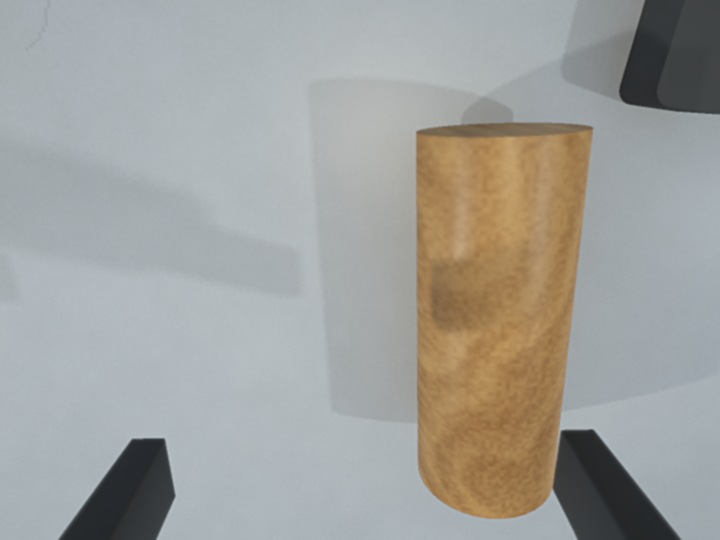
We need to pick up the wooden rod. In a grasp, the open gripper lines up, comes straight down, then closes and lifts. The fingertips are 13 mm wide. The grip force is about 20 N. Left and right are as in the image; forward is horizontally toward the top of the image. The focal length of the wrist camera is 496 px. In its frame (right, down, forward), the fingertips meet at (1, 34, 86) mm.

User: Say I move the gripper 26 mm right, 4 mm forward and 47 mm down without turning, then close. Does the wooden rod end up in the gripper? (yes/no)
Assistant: yes

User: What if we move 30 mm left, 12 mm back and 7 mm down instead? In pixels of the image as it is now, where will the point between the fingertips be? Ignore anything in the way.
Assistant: (210, 490)

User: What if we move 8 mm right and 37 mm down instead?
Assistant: (393, 356)
